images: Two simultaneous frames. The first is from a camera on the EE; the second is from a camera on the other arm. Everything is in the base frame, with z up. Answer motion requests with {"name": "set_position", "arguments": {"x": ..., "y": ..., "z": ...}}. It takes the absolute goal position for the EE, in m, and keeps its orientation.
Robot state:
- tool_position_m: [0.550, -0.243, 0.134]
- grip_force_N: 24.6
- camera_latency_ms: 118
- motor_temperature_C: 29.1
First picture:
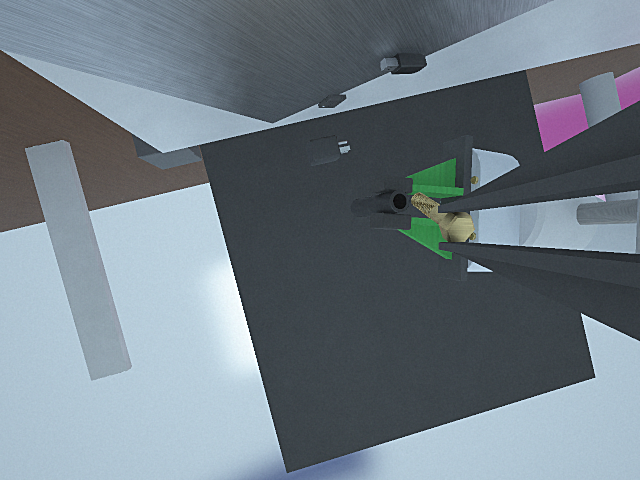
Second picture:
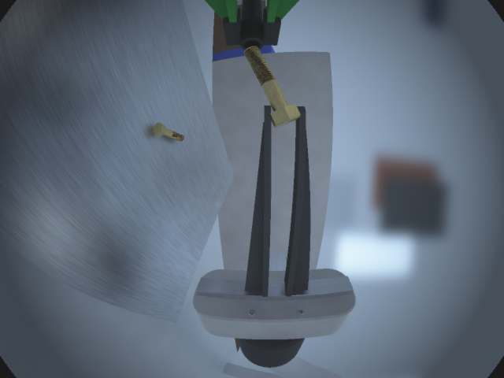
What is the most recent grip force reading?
24.6 N
